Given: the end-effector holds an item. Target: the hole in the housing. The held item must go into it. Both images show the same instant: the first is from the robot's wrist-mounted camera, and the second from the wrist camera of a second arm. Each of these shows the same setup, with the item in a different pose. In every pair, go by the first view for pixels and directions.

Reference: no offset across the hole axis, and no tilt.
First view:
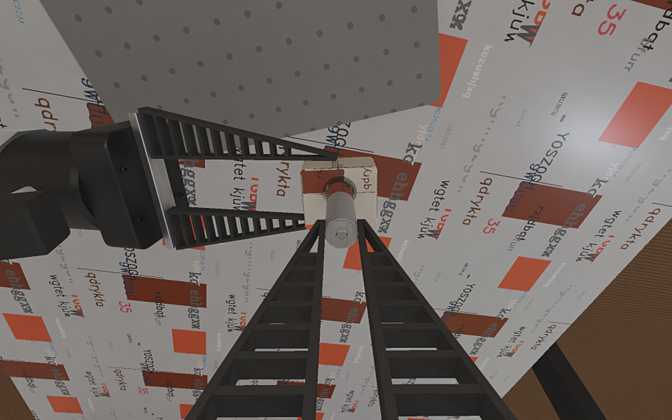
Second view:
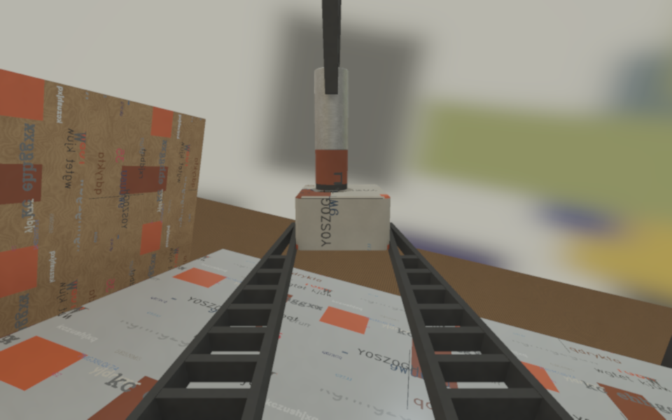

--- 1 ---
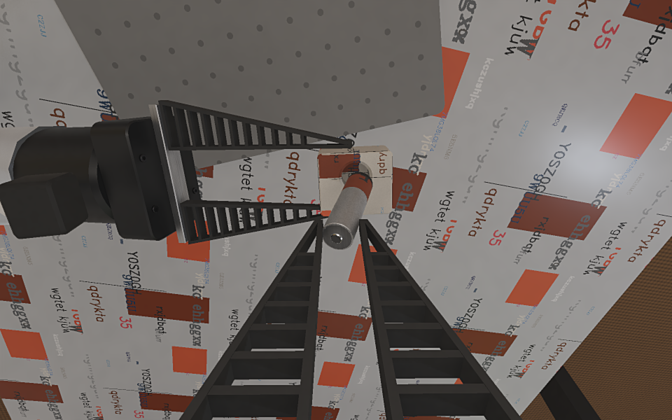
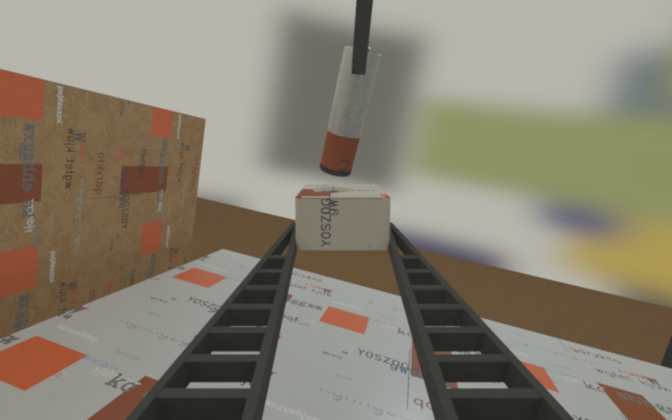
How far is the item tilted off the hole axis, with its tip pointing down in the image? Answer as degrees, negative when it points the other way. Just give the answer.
-13.1
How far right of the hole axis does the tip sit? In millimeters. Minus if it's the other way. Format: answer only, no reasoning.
1.9
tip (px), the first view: (360, 183)

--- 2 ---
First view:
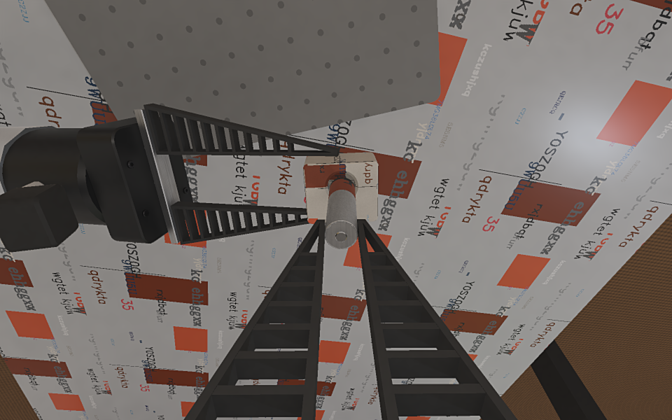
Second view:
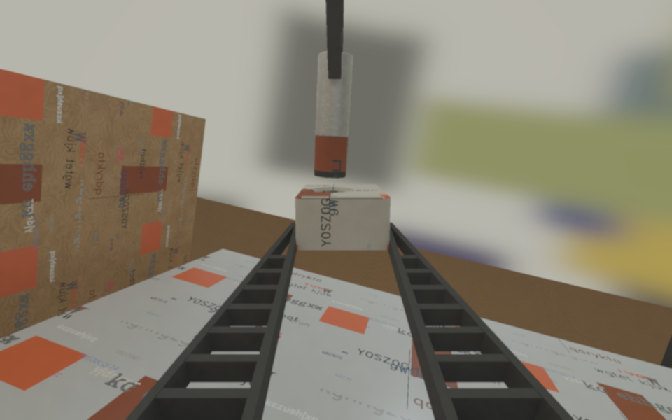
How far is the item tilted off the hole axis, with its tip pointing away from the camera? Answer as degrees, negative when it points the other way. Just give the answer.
-3.0
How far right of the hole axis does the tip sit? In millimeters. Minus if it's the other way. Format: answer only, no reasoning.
0.3
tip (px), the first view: (342, 188)
